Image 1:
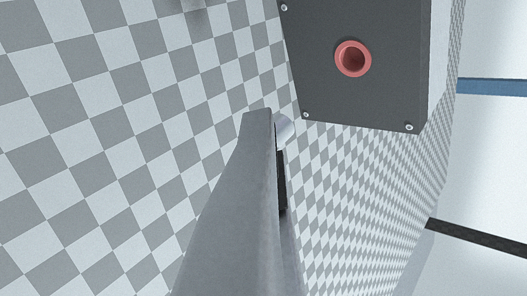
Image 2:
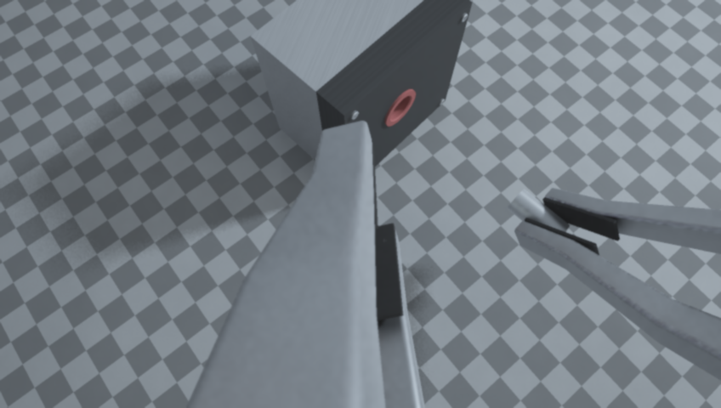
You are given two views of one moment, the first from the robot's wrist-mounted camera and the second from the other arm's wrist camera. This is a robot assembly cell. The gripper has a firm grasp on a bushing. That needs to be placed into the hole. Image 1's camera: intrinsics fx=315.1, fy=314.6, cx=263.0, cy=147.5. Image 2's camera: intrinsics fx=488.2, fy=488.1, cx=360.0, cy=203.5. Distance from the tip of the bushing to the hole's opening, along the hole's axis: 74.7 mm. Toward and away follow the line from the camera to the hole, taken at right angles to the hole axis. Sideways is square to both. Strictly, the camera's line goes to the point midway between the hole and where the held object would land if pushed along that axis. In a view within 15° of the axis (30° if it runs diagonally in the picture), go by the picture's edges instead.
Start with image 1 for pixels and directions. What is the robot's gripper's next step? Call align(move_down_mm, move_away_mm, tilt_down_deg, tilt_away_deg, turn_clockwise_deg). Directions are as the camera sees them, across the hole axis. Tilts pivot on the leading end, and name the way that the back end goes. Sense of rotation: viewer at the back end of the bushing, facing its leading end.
align(-0.9, 0.1, 0, 0, 0)
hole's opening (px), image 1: (351,59)
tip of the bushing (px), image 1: (283,125)
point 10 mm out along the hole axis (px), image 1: (344,66)
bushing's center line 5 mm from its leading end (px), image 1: (277,130)
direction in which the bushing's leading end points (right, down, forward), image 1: [0.59, -0.56, 0.58]
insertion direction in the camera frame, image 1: [0.59, -0.56, 0.58]
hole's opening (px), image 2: (401,108)
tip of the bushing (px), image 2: (515,198)
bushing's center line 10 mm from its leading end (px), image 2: (531,211)
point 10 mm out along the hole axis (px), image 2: (415,120)
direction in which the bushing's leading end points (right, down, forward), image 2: [-0.72, -0.65, 0.26]
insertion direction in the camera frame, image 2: [-0.72, -0.65, 0.26]
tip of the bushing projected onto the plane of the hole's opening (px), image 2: (402,107)
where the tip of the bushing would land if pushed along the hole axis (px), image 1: (353,60)
